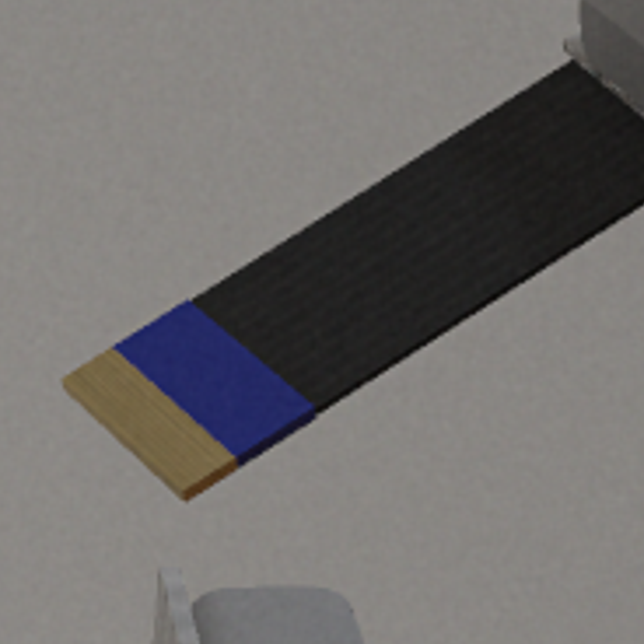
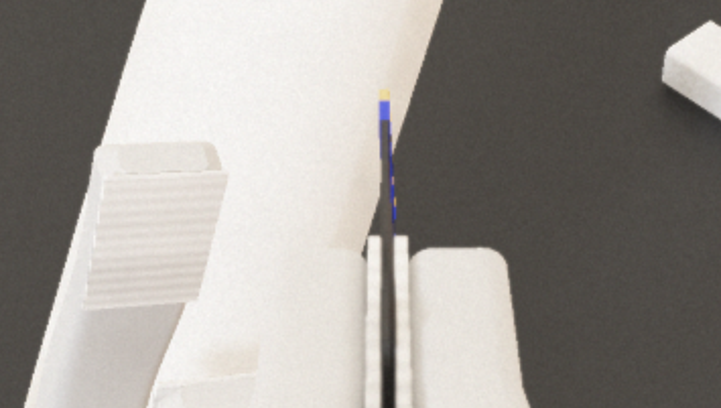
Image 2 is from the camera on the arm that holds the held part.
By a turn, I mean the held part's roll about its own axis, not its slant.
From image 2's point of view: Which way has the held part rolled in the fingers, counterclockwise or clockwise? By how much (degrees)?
Counterclockwise, 2°
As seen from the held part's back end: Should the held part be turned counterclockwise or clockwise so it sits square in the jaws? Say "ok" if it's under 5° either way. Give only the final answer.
ok
